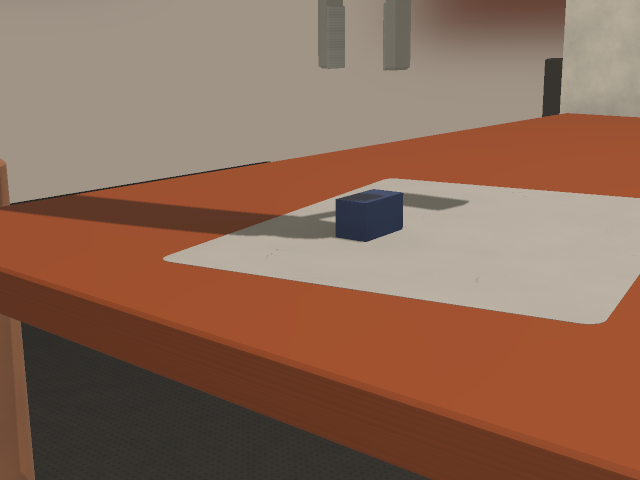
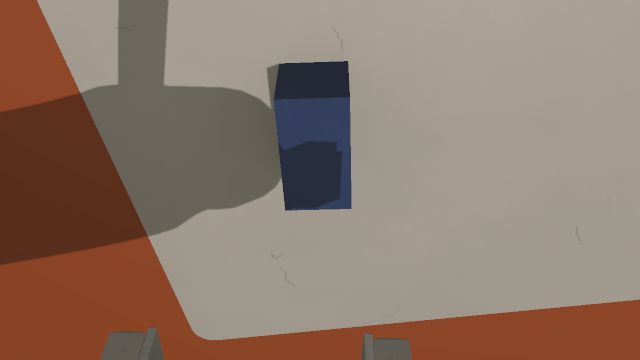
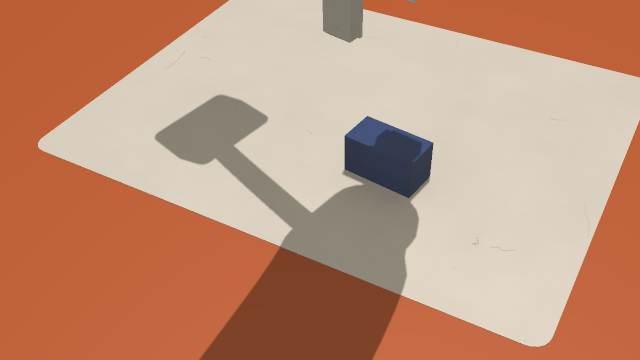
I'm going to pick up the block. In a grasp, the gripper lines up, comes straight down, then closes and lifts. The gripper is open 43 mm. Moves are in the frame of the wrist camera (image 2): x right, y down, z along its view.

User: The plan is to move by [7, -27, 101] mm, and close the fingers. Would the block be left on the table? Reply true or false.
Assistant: true

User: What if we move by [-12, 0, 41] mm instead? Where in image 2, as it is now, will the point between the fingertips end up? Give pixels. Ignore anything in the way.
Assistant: [234, 312]

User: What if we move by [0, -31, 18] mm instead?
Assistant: [269, 206]
